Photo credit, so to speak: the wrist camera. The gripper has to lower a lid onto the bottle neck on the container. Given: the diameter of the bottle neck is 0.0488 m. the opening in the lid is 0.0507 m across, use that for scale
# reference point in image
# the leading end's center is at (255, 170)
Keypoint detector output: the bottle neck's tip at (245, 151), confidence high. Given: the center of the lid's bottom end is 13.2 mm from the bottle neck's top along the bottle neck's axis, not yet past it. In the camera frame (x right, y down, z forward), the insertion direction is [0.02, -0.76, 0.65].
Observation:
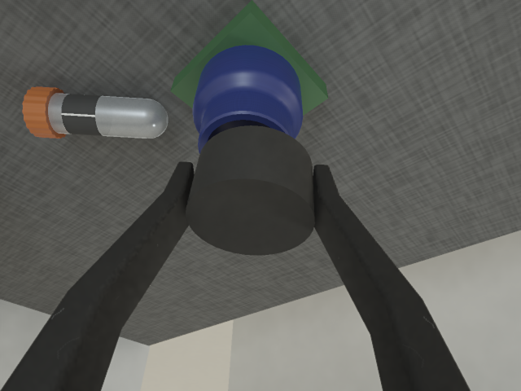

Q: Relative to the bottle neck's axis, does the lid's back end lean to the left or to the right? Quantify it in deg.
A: 2 degrees left
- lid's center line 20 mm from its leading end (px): (252, 202)
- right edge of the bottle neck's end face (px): (290, 154)
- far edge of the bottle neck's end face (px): (244, 182)
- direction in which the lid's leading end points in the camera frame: [0.06, -0.76, 0.64]
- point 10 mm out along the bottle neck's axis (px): (244, 165)
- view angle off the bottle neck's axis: 43 degrees
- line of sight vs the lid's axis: 46 degrees
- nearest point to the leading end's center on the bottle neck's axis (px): (244, 169)
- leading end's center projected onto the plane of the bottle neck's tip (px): (256, 152)
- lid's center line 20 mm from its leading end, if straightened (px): (253, 202)
